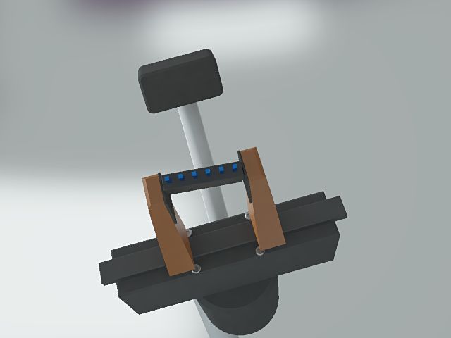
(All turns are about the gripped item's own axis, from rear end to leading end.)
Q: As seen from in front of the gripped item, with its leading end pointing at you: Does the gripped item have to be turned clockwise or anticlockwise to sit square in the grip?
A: Anticlockwise
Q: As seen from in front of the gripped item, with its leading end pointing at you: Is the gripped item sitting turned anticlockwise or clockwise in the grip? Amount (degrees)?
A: Clockwise, 5°
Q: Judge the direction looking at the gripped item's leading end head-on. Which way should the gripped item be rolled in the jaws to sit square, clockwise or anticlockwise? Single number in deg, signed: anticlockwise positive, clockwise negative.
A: 5
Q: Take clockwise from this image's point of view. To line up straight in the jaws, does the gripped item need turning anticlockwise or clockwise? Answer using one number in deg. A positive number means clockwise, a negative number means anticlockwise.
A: -5
